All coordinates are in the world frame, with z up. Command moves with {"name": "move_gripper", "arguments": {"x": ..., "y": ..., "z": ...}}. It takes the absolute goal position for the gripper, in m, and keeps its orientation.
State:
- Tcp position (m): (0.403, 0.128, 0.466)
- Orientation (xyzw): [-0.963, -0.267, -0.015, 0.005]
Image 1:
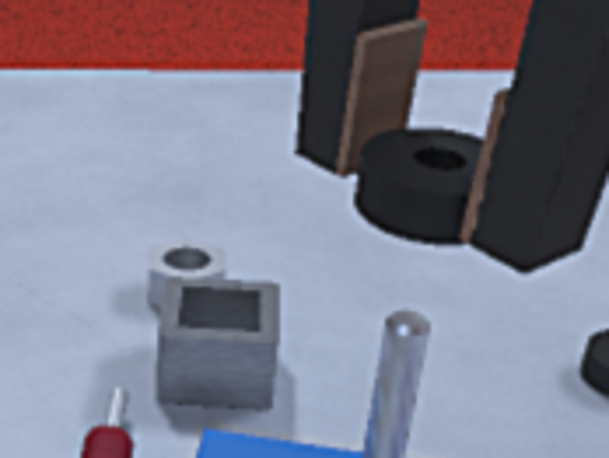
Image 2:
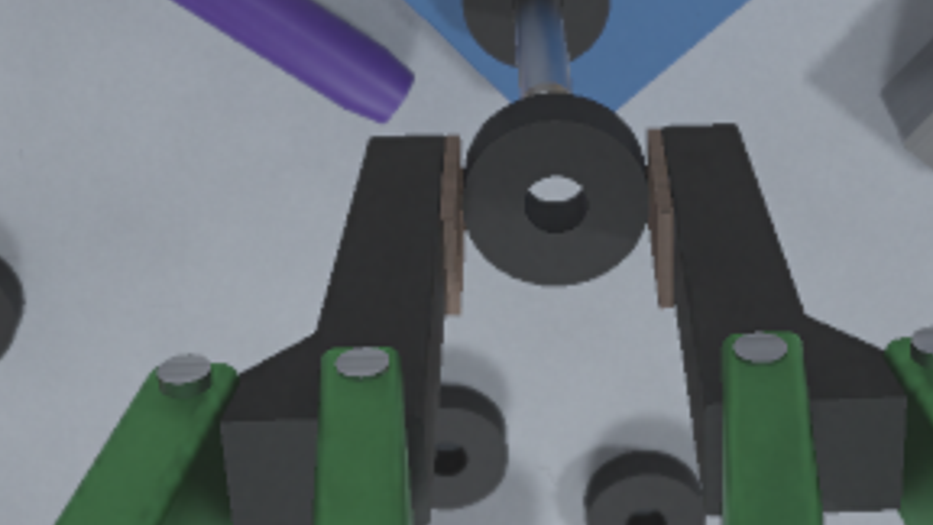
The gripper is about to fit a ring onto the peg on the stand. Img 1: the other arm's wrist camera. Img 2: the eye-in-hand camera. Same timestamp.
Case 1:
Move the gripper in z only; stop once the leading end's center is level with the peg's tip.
{"name": "move_gripper", "arguments": {"x": 0.403, "y": 0.128, "z": 0.449}}
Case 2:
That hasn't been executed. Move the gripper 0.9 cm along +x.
{"name": "move_gripper", "arguments": {"x": 0.412, "y": 0.128, "z": 0.466}}
